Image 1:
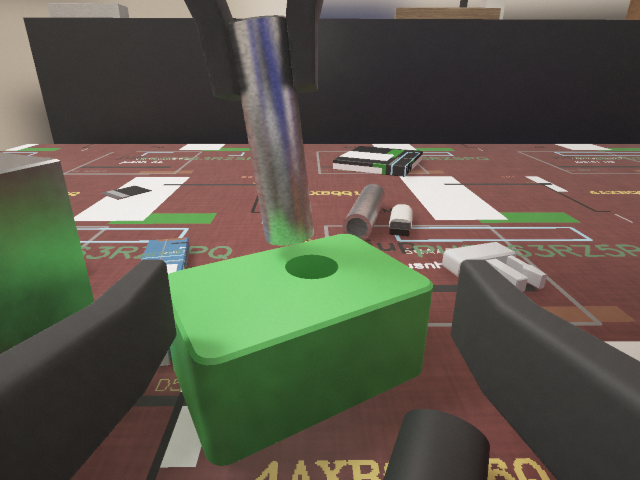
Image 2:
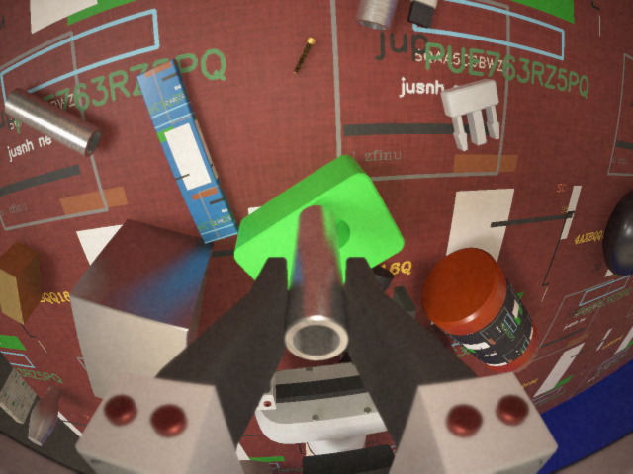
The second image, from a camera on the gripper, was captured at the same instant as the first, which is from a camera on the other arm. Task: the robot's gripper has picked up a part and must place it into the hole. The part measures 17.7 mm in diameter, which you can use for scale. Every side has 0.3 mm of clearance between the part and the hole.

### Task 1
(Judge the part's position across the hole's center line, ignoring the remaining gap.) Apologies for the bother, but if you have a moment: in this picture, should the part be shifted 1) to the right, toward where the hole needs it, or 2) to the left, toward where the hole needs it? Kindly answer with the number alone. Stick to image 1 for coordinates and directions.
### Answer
1

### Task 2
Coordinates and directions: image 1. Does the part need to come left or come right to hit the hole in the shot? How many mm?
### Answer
Right, 8 mm

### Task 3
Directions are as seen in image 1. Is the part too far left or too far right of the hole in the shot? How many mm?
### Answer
Left, 8 mm

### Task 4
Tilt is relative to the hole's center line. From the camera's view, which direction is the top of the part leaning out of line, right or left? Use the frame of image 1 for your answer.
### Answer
Left

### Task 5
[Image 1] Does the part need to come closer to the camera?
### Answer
Yes.

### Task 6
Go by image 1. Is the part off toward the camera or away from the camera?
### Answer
away from the camera

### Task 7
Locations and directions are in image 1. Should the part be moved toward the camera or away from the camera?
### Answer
toward the camera
